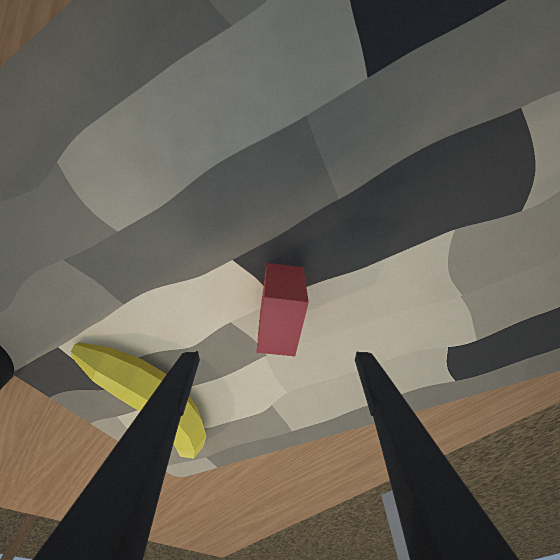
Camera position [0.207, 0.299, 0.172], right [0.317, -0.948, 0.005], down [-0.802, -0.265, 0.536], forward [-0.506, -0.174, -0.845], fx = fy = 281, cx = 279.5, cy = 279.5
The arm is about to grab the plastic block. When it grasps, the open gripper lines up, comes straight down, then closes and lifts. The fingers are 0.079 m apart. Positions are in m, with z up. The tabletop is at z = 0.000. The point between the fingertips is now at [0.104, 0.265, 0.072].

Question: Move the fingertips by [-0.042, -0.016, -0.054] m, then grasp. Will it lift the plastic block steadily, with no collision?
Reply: No.
